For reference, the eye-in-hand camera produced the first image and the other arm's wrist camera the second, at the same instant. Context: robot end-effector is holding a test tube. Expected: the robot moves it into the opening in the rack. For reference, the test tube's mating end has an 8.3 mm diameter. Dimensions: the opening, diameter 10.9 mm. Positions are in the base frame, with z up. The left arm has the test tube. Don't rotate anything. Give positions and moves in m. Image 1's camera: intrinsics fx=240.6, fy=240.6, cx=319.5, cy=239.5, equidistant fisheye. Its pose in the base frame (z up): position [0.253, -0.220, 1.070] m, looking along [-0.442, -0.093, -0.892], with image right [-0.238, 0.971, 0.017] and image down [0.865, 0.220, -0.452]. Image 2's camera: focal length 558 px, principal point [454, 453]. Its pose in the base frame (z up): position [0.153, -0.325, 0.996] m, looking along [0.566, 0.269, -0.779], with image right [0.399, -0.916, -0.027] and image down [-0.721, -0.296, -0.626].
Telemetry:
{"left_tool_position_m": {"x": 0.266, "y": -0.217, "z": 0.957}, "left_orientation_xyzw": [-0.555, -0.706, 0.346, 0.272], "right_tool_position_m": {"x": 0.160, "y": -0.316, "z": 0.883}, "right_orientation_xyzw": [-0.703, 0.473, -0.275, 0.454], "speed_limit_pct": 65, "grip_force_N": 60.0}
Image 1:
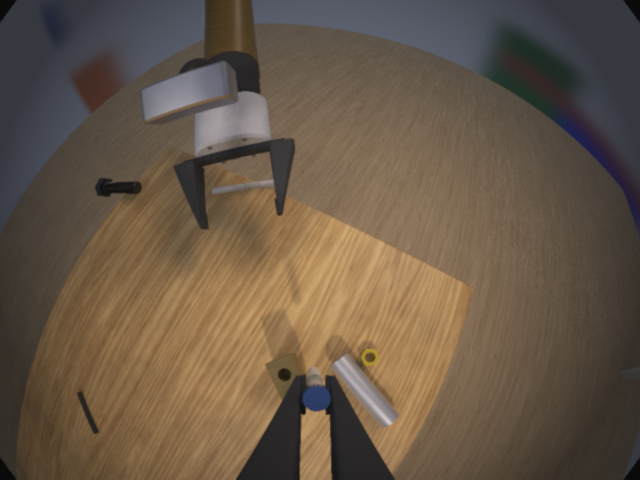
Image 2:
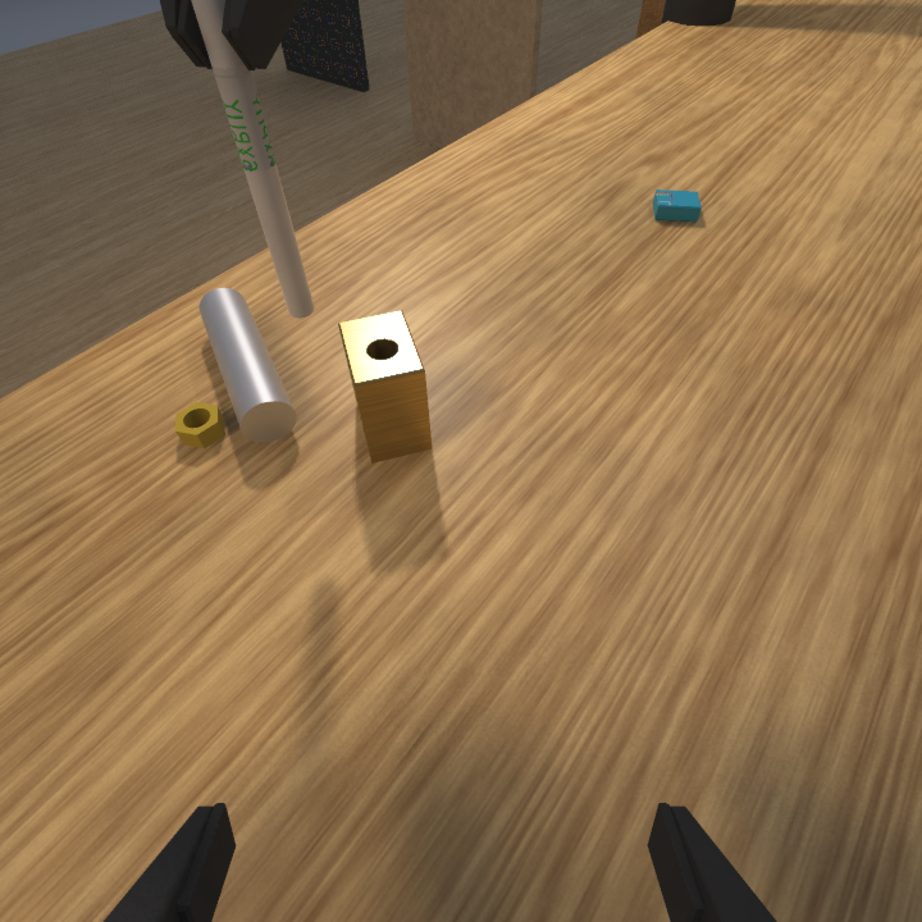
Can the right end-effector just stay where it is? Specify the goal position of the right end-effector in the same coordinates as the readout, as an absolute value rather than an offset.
{"x": 0.160, "y": -0.316, "z": 0.883}

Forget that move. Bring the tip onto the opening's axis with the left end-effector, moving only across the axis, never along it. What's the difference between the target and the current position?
{"x": 0.010, "y": -0.022, "z": 0.000}
